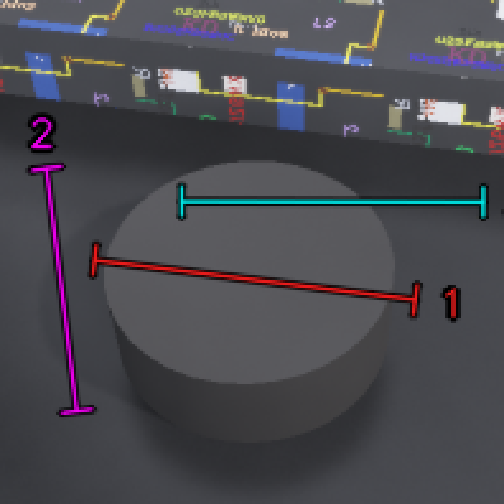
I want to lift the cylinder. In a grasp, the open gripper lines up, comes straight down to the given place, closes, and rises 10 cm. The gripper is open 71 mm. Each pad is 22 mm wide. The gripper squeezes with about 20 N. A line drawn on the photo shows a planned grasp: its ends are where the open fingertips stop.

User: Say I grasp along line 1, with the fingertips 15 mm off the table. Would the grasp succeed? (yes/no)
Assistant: yes
